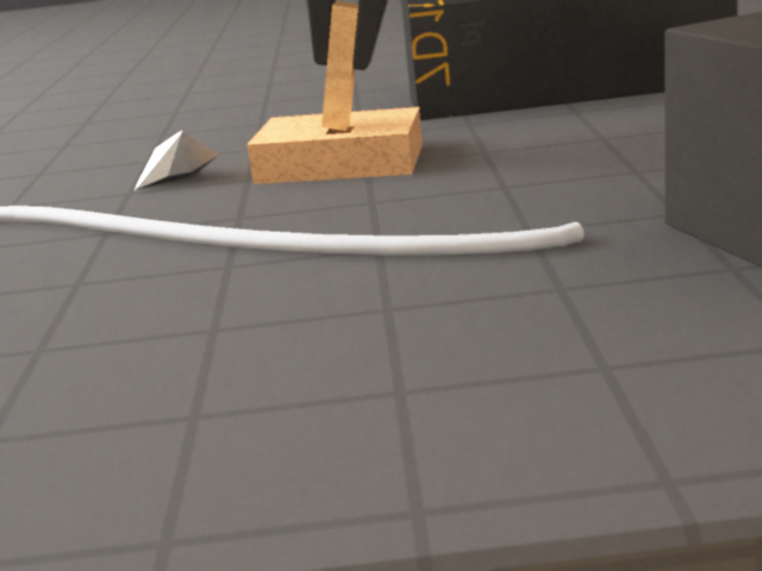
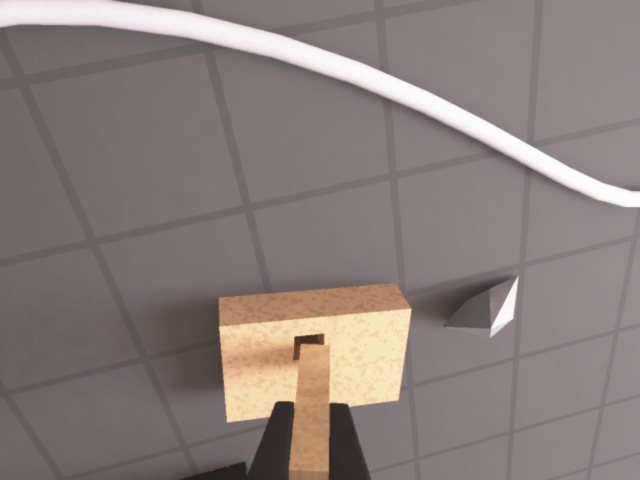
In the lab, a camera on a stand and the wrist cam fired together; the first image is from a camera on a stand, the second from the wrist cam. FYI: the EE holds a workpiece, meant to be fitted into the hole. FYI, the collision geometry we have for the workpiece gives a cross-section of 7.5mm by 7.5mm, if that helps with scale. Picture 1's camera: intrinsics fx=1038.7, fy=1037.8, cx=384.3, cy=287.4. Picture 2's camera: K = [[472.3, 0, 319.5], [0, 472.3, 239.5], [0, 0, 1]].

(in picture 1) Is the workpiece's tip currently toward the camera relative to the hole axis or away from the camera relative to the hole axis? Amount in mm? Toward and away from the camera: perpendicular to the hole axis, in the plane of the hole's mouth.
Away, 2.5 mm

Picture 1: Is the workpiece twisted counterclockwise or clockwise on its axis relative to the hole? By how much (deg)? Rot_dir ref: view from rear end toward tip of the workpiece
Clockwise, 0.4°

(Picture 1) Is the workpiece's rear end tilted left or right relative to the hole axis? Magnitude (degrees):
Right, 12.2°

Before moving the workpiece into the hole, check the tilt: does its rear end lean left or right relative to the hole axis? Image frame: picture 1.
Right

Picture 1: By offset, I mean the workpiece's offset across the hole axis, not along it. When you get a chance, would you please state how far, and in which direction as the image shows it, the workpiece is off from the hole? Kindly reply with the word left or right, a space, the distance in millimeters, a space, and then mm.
left 1.0 mm

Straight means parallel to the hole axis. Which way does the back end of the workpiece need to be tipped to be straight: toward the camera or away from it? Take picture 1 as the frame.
The back end needs to be tipped away from the camera.

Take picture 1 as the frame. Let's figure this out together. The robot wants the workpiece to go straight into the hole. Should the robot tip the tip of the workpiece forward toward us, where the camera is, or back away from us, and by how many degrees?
Forward toward us, 3.3 degrees.

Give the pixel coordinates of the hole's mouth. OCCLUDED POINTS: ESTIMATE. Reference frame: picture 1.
(339, 130)

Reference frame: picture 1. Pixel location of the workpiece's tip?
(335, 125)

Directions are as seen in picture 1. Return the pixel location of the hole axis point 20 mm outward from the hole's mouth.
(331, 65)

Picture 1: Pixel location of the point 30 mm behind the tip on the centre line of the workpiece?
(345, 27)

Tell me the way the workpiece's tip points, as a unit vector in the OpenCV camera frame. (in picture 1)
[-0.11, 0.90, 0.42]

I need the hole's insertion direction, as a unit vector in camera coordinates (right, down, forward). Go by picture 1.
[0.10, 0.92, 0.39]

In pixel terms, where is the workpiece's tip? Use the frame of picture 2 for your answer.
(314, 356)

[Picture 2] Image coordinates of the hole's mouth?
(308, 347)

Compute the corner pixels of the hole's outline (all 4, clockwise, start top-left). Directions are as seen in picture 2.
(293, 336), (324, 333), (323, 357), (293, 360)

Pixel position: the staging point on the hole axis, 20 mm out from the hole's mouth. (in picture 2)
(324, 405)

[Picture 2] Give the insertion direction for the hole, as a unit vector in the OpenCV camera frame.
[-0.19, -0.45, 0.87]

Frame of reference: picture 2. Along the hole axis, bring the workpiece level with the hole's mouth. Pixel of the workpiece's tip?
(314, 353)

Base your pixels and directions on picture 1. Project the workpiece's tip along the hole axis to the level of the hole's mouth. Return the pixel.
(336, 128)

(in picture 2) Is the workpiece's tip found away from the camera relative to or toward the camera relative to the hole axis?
Away
